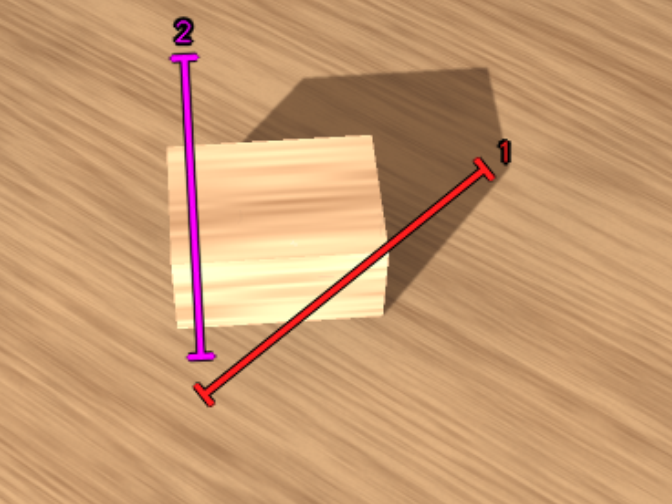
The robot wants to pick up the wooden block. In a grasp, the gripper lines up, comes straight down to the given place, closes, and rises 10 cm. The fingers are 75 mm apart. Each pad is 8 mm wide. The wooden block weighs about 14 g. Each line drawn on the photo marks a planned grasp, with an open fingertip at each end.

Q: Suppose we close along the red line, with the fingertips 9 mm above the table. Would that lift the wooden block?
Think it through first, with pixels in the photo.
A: Open fingertips: (204, 394) and (484, 169)
Way in: clear.
The fingers overlap it by 13 mm from their tips.
They meet a corner or a slope.
That's too steep for friction to hold.
Answer: No
